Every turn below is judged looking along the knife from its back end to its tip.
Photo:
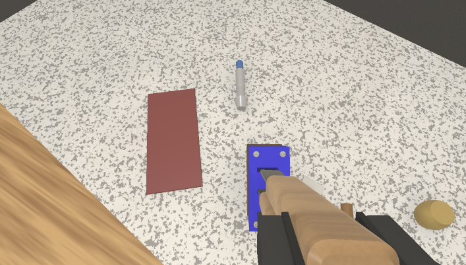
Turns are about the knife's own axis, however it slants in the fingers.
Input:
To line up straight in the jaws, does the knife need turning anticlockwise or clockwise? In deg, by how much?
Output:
3° anticlockwise
